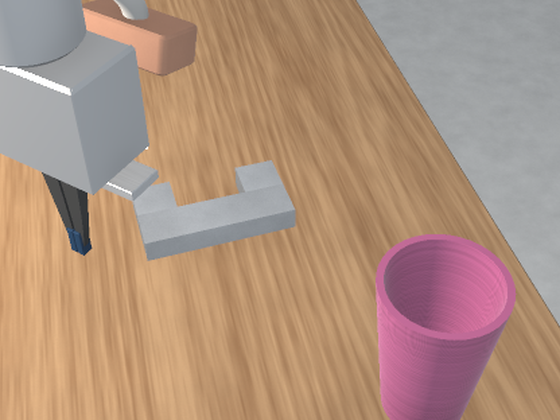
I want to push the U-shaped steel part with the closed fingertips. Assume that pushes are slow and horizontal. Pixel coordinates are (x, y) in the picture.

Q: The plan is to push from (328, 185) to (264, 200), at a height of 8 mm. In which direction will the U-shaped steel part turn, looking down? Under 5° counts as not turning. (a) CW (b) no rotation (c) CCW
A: b
